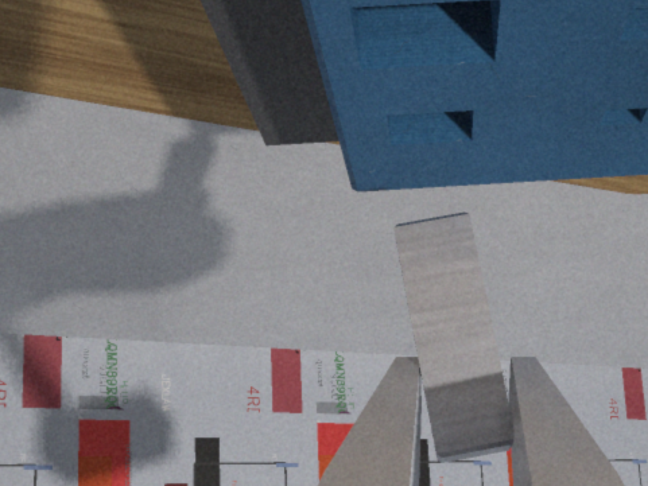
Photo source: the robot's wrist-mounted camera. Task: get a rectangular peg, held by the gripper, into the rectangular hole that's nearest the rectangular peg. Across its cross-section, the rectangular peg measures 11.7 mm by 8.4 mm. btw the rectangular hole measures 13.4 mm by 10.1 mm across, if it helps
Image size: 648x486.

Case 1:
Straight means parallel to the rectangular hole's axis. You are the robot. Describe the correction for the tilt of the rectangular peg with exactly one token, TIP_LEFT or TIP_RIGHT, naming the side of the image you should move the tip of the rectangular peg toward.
TIP_RIGHT

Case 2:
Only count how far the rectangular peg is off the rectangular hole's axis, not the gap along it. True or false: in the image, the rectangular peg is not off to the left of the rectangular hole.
False

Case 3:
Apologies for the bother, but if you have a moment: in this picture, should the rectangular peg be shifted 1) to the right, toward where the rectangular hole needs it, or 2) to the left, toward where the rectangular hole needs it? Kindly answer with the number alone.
1

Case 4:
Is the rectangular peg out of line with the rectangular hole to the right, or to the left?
left
